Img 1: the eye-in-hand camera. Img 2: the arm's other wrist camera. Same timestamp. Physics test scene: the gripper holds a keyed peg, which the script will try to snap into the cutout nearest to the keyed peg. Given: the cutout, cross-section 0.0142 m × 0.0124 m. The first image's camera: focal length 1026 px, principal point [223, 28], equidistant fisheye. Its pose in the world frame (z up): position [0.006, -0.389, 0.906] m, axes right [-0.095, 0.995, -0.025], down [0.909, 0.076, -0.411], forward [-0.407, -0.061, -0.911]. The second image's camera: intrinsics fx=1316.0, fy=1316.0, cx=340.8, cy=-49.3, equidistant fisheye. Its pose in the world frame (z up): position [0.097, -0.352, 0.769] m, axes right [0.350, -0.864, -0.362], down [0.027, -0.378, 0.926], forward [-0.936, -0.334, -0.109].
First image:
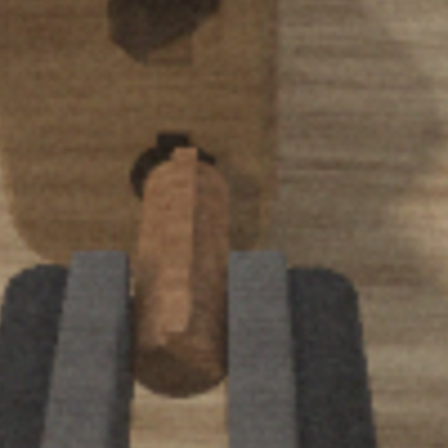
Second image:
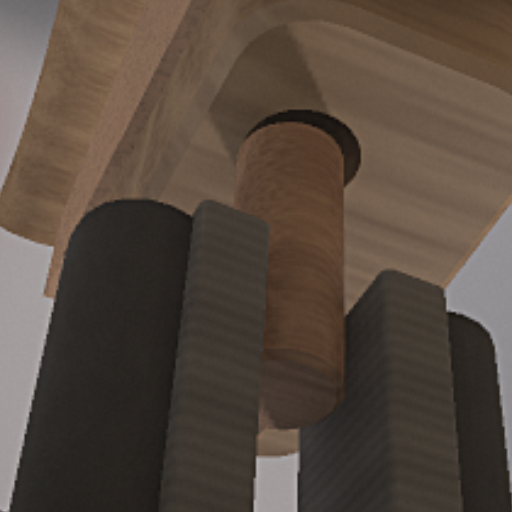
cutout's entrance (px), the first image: [176, 179]
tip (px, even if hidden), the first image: [186, 188]
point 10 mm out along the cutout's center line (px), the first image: [173, 230]
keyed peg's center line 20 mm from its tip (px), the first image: [180, 297]
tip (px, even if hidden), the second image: [290, 159]
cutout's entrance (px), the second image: [301, 156]
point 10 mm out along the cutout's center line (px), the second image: [299, 221]
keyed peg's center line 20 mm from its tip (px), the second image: [284, 300]
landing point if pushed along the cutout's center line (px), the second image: [291, 149]
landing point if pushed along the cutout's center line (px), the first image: [186, 181]
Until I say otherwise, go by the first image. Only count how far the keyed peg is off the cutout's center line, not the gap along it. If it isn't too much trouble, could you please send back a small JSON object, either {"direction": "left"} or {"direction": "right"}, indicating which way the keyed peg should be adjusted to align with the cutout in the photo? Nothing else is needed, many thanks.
{"direction": "left"}
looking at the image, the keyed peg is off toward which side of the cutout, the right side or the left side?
the right side
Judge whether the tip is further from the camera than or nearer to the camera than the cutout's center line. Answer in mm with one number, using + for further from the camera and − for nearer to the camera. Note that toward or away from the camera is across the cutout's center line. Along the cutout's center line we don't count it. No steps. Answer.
0.2
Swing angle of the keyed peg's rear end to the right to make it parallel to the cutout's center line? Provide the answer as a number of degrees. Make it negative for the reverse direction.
0.2
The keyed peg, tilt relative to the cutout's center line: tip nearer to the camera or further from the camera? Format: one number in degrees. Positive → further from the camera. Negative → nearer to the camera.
0.1
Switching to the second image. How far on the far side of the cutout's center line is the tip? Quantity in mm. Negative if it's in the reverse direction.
-0.8
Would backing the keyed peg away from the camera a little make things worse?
No
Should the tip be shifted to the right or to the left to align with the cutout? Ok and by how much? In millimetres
right, 1.1 mm
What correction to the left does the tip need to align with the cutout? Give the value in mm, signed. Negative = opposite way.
-1.1
